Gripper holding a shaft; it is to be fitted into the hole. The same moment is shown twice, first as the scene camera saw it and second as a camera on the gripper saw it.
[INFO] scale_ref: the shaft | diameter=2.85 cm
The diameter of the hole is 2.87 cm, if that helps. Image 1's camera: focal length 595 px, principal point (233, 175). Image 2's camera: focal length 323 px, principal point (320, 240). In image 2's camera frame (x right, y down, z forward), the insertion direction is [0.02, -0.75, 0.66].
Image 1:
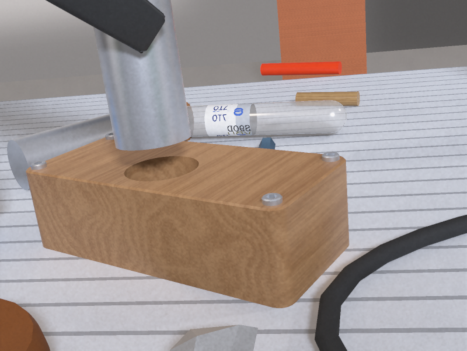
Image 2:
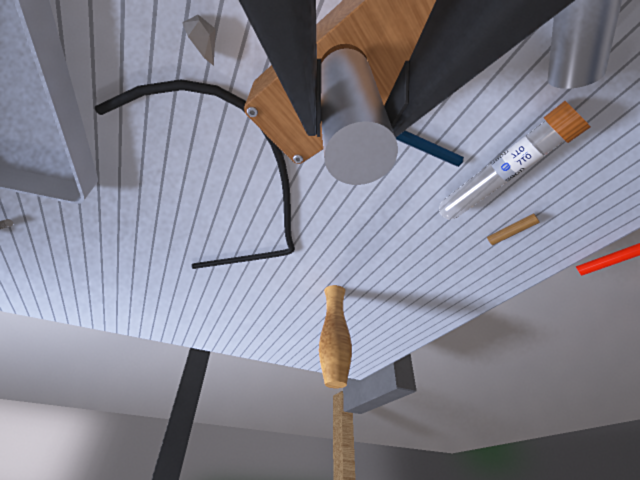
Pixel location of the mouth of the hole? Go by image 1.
(161, 167)

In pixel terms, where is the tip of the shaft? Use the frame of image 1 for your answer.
(153, 140)

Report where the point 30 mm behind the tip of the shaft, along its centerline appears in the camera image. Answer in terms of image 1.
(139, 59)

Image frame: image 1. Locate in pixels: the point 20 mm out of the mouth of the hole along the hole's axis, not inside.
(154, 117)

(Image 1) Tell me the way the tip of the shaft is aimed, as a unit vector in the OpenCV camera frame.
[0.13, 0.95, 0.28]

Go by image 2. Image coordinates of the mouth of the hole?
(343, 72)

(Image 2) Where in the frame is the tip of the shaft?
(344, 77)

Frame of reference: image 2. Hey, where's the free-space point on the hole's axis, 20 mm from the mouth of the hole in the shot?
(344, 88)

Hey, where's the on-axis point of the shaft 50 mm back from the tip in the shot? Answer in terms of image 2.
(354, 126)

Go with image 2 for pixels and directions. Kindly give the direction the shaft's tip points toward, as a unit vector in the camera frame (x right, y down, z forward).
[-0.04, -0.75, 0.66]

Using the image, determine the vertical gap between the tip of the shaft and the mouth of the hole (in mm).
11.3 mm

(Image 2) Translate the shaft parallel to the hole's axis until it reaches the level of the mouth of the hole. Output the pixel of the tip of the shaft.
(343, 69)

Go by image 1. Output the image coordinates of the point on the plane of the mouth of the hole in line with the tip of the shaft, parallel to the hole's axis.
(157, 168)

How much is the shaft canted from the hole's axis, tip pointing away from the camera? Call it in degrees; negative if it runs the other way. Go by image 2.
0.0

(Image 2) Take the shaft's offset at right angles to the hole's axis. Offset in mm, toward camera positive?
1.5 mm

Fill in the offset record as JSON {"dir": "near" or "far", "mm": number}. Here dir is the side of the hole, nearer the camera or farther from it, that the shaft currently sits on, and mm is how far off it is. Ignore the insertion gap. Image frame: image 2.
{"dir": "near", "mm": 1.5}

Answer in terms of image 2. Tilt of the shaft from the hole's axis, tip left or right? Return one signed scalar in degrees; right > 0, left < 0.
-3.5

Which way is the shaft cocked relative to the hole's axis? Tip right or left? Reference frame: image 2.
Left
